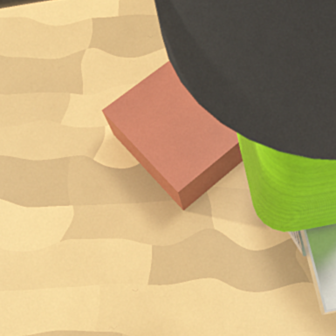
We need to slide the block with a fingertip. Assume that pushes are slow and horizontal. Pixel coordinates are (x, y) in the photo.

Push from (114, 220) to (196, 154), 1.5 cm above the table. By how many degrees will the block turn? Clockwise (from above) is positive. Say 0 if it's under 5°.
-20
